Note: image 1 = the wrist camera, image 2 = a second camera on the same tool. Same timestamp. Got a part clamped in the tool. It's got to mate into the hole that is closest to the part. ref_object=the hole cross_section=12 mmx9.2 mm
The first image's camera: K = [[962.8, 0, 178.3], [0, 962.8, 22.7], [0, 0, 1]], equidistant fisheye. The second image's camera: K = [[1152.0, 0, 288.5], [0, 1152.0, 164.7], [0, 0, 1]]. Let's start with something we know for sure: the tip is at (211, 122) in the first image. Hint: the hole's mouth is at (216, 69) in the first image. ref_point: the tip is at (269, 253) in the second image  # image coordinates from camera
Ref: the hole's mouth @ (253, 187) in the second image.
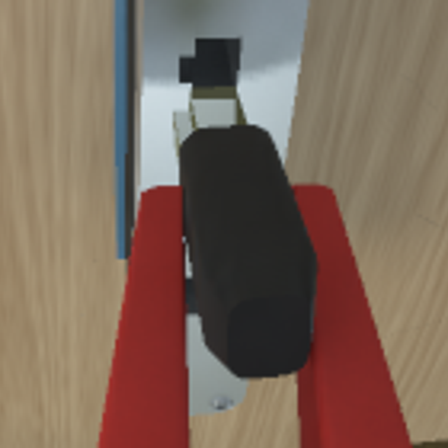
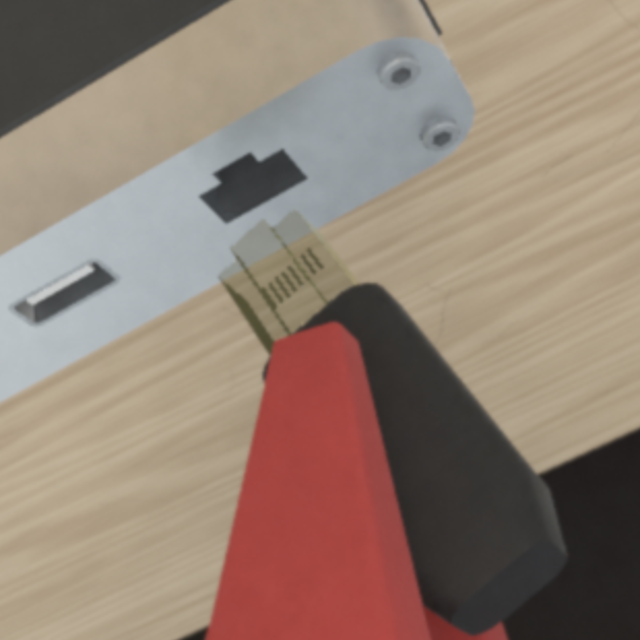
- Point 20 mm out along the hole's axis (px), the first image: (232, 161)
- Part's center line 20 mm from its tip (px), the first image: (231, 198)
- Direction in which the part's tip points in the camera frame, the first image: [-0.10, -0.38, 0.92]
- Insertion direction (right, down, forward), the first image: [-0.08, -0.59, 0.80]
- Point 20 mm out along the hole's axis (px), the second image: (294, 316)
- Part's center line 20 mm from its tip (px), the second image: (356, 374)
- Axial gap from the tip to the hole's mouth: 12.1 mm
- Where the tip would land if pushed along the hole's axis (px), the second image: (245, 178)
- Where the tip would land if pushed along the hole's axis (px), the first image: (203, 69)
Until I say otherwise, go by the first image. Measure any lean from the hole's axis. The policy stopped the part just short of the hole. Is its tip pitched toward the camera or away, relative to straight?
Its tip is pitched away from the camera.
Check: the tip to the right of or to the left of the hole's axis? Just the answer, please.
Left
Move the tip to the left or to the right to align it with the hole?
Right
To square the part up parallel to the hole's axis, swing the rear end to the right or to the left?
Left
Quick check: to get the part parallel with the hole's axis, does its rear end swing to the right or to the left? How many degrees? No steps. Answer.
3 degrees left
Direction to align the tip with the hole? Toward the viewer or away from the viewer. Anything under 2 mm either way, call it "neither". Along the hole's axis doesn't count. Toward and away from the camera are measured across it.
neither
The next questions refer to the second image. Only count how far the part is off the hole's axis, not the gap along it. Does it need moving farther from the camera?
Yes.
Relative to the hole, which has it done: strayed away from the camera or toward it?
toward
